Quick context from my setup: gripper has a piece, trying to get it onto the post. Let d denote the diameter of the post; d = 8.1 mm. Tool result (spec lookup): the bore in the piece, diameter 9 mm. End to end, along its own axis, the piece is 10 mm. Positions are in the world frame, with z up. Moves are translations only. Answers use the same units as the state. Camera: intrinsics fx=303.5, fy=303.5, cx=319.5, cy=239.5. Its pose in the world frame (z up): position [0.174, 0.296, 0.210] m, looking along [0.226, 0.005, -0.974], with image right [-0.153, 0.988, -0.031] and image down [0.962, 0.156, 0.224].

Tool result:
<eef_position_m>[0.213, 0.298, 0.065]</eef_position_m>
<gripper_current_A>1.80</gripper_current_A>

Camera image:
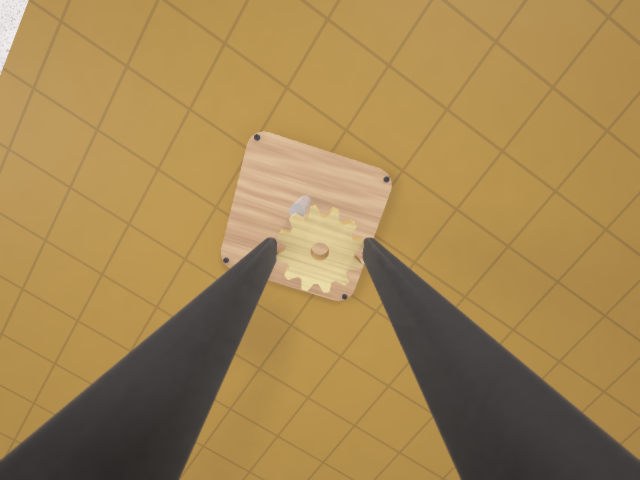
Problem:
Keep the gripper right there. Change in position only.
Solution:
[0.000, 0.000, 0.000]
